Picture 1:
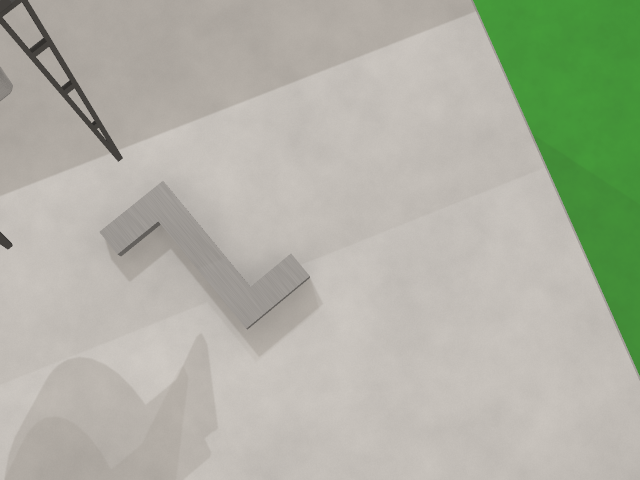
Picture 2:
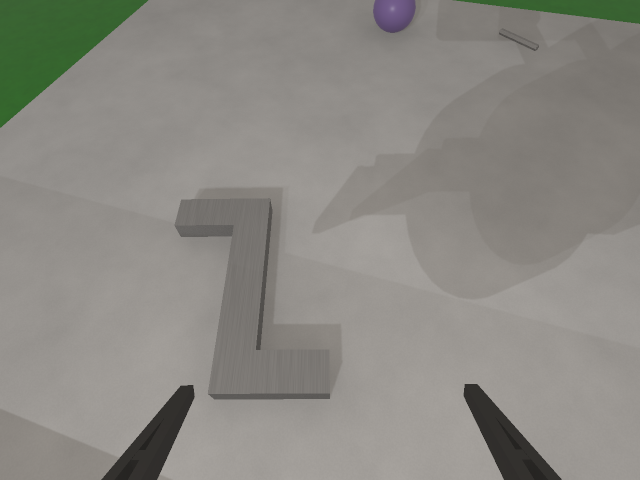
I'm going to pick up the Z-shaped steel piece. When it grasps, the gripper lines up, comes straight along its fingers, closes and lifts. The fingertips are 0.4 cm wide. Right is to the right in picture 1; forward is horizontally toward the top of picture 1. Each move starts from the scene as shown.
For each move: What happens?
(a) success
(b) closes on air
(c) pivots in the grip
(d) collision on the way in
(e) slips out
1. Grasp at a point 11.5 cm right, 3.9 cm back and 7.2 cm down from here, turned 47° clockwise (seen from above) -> d
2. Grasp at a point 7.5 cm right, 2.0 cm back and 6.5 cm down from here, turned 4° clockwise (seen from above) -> a
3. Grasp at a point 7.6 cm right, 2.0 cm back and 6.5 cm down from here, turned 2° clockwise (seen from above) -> a
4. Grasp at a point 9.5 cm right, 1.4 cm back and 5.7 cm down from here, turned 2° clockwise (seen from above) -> b
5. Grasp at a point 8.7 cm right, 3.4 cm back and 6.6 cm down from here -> a
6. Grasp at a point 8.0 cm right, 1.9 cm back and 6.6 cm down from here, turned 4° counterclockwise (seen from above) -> a
